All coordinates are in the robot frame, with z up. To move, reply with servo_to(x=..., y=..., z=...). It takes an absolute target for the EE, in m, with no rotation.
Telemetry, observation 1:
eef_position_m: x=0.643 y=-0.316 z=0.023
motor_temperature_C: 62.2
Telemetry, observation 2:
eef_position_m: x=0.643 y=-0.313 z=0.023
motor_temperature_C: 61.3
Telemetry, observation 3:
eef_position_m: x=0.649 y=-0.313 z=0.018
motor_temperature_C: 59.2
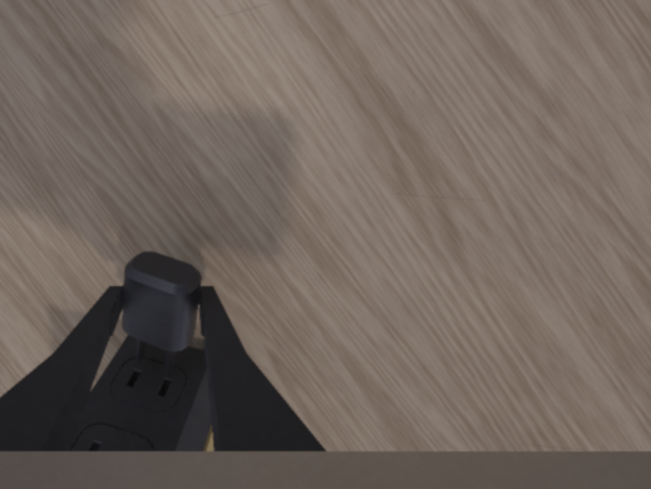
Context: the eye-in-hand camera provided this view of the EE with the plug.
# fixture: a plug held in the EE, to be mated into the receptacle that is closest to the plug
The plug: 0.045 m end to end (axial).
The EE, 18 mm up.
servo_to(x=0.649, y=-0.313, z=0.036)
